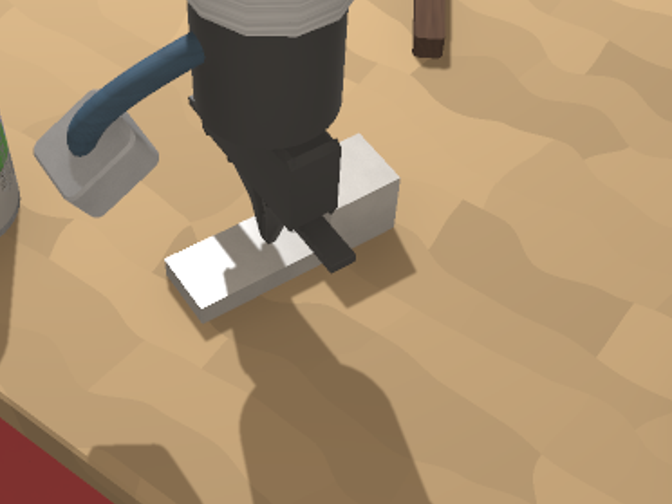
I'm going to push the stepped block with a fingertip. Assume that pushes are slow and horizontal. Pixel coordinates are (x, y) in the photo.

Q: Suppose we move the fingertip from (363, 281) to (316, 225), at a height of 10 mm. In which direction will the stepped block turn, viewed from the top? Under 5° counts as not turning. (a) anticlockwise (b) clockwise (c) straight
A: a
